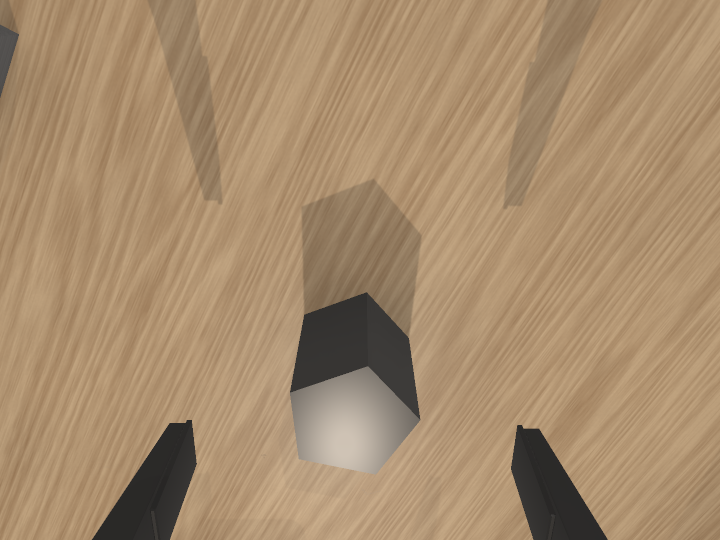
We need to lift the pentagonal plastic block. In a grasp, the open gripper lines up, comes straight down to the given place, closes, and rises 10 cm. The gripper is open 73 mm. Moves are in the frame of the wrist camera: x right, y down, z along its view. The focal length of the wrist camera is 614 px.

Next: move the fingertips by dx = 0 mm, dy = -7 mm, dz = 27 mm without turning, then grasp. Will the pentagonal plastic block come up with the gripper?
Yes
